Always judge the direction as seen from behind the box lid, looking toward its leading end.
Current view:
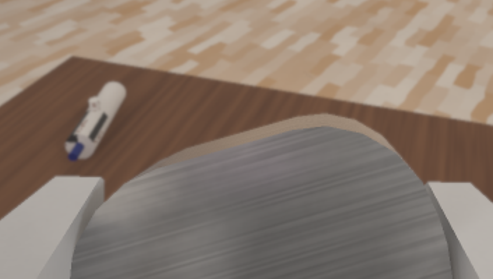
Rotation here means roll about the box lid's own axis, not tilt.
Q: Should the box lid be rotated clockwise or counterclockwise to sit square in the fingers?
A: clockwise
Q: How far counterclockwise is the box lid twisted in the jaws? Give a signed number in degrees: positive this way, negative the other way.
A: 17
